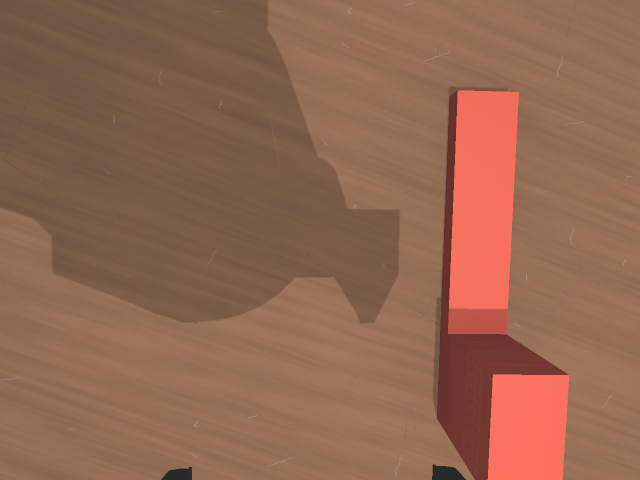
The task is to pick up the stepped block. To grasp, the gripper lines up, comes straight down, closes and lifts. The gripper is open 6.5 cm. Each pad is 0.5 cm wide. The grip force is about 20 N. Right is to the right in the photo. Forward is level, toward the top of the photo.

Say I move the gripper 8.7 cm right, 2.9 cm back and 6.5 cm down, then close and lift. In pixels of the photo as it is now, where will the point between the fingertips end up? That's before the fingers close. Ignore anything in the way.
(514, 446)

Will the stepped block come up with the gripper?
Yes

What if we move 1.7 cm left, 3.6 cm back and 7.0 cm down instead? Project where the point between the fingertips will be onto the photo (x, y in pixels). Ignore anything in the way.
(269, 459)

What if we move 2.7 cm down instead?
(312, 426)

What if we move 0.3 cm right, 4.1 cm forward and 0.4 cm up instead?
(324, 328)
